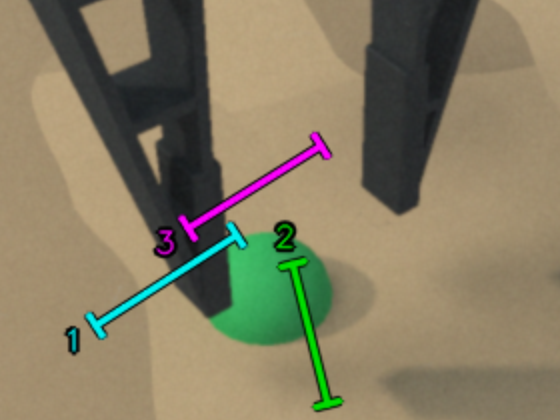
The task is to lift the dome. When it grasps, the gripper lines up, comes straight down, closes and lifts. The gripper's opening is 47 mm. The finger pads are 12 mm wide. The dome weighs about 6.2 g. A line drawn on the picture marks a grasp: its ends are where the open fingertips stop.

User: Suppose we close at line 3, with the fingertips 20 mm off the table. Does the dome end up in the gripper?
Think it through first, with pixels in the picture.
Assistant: Open fingertips: [188, 228] and [320, 145]
Way in: clear.
Between the pads: nothing. They close 7 mm short of it.
Answer: No.
